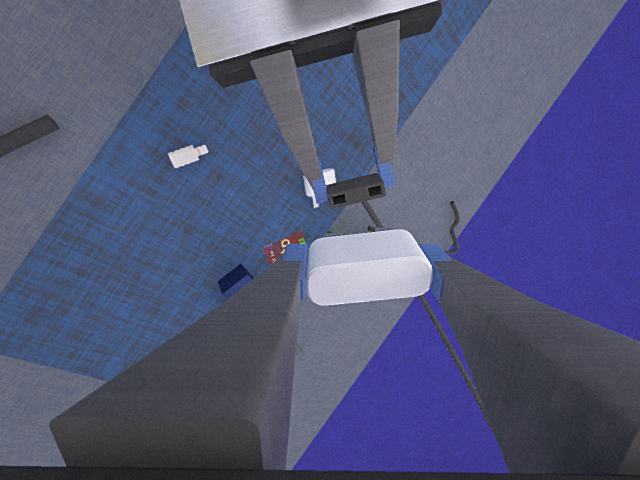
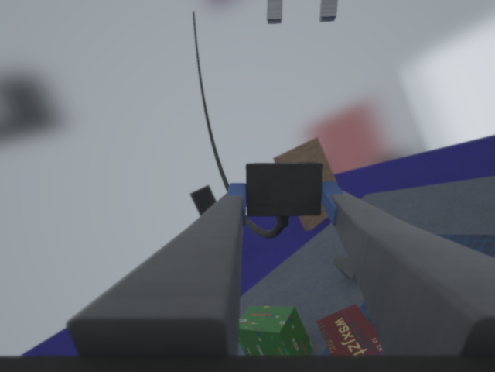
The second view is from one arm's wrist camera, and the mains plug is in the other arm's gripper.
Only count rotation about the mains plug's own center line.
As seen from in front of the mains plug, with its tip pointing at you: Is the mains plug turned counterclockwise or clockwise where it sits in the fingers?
clockwise

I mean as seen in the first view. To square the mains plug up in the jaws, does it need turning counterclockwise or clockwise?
clockwise
